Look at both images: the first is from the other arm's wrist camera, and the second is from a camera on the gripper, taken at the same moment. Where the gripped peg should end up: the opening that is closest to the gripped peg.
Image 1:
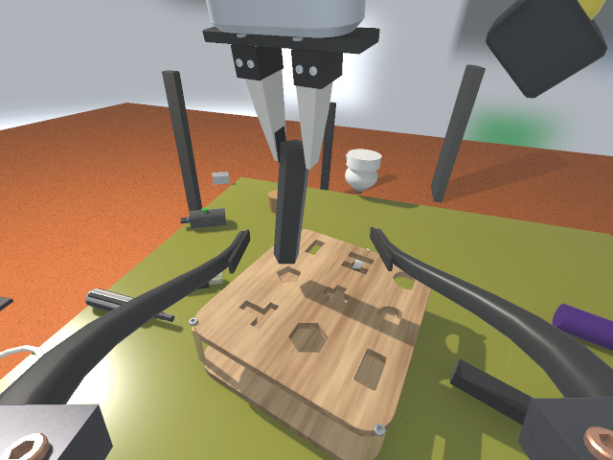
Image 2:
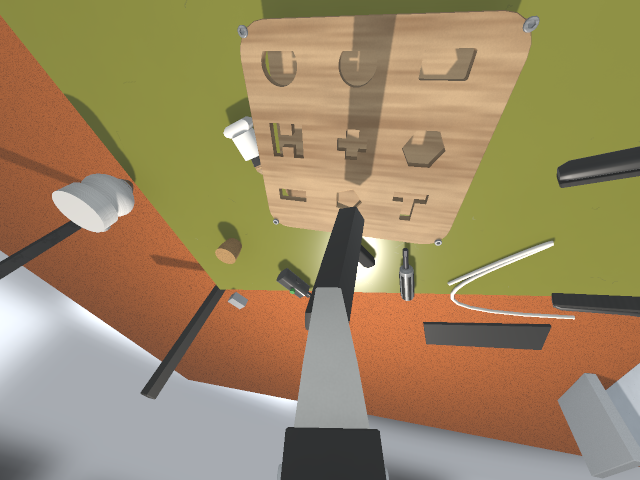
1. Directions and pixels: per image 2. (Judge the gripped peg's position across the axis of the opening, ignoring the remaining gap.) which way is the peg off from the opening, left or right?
right
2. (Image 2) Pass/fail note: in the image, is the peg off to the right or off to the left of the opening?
Off to the right
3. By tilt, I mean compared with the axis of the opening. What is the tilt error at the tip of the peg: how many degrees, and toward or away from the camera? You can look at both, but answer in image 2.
4° away from the camera
